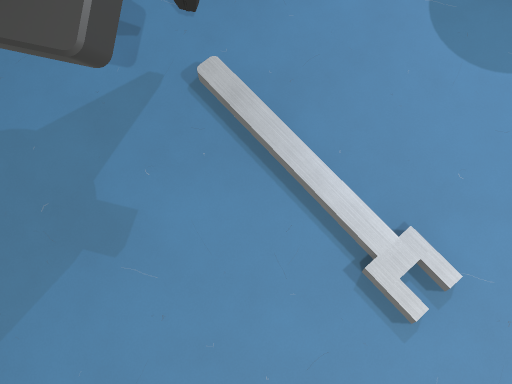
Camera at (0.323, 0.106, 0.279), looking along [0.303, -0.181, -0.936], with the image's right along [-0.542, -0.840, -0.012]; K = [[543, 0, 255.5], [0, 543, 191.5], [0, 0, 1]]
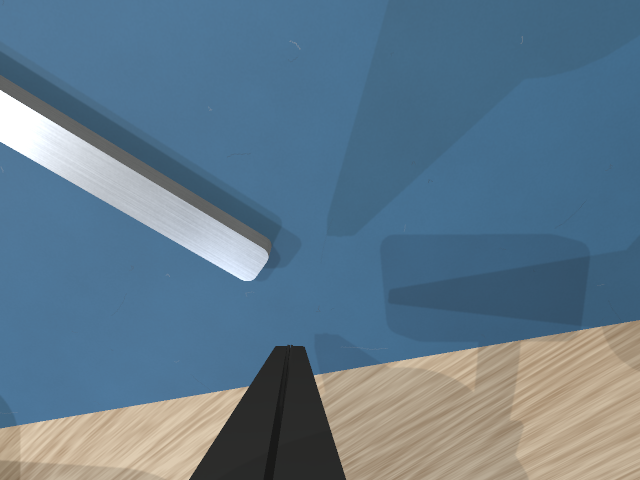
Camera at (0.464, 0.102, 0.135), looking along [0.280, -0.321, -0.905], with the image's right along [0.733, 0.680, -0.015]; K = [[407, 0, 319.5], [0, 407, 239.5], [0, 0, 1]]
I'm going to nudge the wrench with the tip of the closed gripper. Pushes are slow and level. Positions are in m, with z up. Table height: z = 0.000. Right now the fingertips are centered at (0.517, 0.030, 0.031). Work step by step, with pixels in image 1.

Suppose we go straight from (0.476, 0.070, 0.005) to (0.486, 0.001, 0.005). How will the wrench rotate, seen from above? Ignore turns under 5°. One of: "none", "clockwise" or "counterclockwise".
Center of mass: (322, 183)
Path: (170, 117) to (261, 50)
Looking along the push, its line passes 0.086 m left of the center of mass.
Pushing on the left turns it clockwise.
Answer: clockwise
